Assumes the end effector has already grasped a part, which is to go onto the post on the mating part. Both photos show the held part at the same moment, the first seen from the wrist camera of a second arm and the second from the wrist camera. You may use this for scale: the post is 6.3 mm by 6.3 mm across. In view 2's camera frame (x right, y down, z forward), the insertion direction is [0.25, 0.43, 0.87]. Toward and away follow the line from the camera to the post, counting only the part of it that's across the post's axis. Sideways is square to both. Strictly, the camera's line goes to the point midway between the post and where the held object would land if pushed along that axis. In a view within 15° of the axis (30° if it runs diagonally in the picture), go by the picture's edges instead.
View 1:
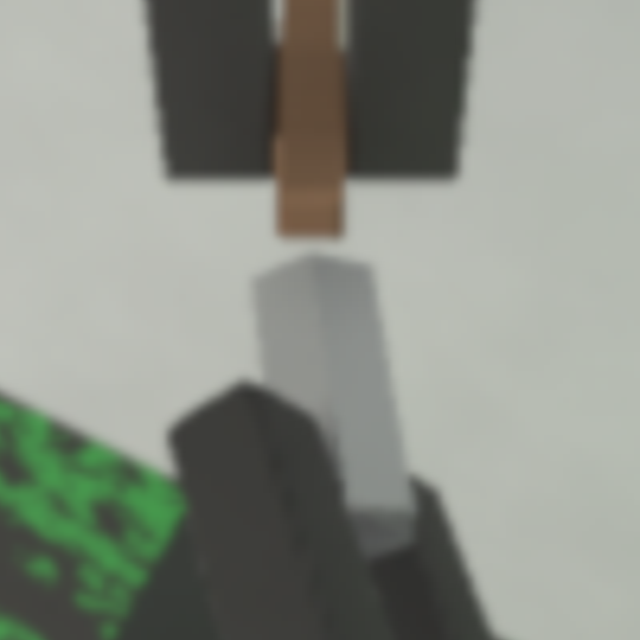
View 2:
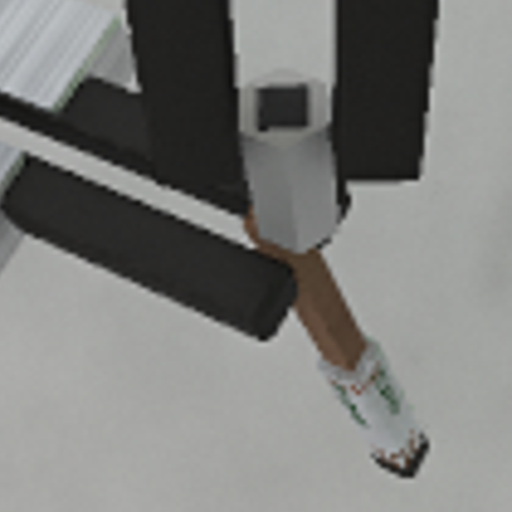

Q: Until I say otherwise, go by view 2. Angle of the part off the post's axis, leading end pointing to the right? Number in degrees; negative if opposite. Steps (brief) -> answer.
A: Leading end at (298, 216)
20 mm back along its center line: (286, 131)
If it were straight, that would be at (258, 139)
The difference has a component of 27.6 px to the right
At about 7.92 px/mm, that's 27.6 / 7.92 = 3.5 mm
Its back end leans asin(3.5 / 20) = 10° that way, so its leading end points to the left
=> -10
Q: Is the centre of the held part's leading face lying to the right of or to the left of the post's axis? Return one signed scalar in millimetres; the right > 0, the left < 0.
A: 3.7
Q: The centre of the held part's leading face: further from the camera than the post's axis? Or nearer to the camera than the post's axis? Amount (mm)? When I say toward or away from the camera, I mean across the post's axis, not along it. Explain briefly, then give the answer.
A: View 2: leading end at (298, 216), post at (267, 211)
View 1: leading end at (312, 289), post at (310, 223)
Let g be the gap along the axis, d the offset away from view 2's camera, and s the offset to the right in view 2
s ≈ 3.7 mm
In view 2 it looks -2.8 mm out along the axis: 0.56 g + 0.83 d - 0.02 s = -2.8
In view 1 it looks 6.1 mm out along the axis: 0.72 g - 0.57 d + 0.4 s = 6.1
Solving: g = 2.5 mm, d = -5.0 mm
=> 5.0 mm nearer
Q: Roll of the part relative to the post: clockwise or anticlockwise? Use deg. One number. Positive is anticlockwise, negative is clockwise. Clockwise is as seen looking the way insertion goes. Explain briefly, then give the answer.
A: Across its leading end, its midline runs from (259, 219) to (338, 213)
Matched to the post, that would run from (265, 201) to (333, 232)
So it's rolled about 32° anticlockwise
=> 32
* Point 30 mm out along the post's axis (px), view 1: (309, 503)
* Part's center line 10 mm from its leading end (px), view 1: (325, 382)
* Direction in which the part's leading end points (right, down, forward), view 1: [-0.12, -0.84, 0.54]
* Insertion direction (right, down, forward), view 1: [0.00, -0.76, 0.64]
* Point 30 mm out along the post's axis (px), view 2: (199, 91)
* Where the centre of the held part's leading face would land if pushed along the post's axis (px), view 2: (303, 224)
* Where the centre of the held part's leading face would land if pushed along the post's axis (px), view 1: (312, 269)
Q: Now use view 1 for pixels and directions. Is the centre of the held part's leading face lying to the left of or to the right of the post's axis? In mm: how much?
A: 0.2 mm right
